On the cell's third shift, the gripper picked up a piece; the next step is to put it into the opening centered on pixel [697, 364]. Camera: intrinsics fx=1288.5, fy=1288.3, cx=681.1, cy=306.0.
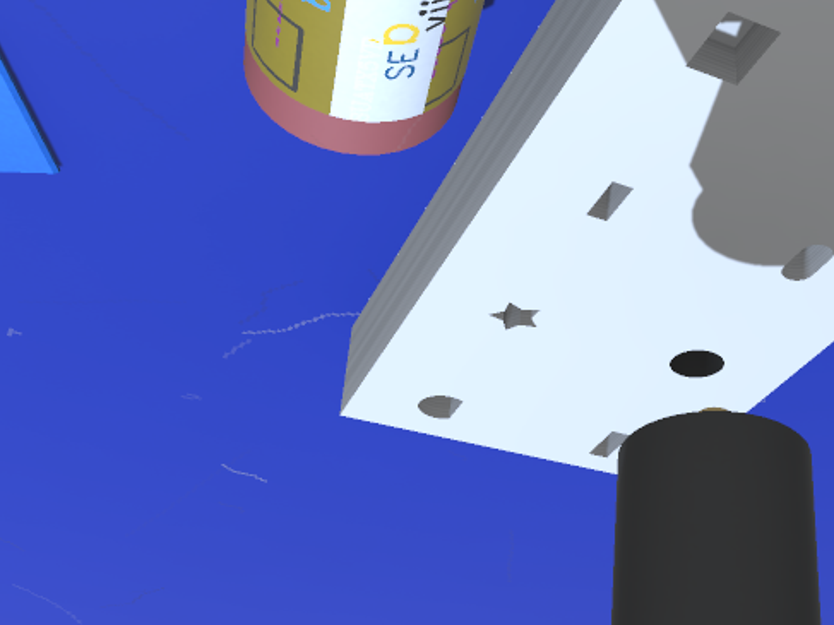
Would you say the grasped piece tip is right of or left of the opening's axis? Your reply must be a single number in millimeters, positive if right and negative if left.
+2.0
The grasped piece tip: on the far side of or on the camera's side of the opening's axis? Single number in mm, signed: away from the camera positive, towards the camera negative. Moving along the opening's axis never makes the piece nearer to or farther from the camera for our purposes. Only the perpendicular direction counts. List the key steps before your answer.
Leading end at (714, 416), opening at (697, 364)
Gap along the axis ≈ 26.4 mm
Pushed straight in, it lands at (707, 235)
Its miss has a component of 127.2 px towards the camera
Scale that way ≈ 3.86 px/mm
Offset = 127.2 / 3.86 = 33.0 mm
Answer: -33.0
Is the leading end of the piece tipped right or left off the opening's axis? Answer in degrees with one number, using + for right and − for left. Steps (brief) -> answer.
Leading end at (714, 416)
20 mm back along its center line: (715, 574)
If it were straight, that would be at (720, 577)
The difference has a component of 4.7 px left
At about 9.1 px/mm, that's 4.7 / 9.1 = 0.5 mm
Its tail end leans asin(0.5 / 20) = 1° that way, so its leading end points right
Answer: +1
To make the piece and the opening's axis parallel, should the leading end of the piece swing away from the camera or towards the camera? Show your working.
If it were straight, the piece would be seen about 62° from end-on
It's seen about 60° from end-on
Its tail end leans 62 - 60 = 2° towards the camera, so its leading end points away from the camera
Answer: towards
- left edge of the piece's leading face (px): (696, 416)
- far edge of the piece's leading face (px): (714, 424)
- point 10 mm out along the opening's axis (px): (698, 423)
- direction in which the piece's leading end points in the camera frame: [0.01, -0.82, 0.57]
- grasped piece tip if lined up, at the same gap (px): (702, 526)
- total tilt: 3°
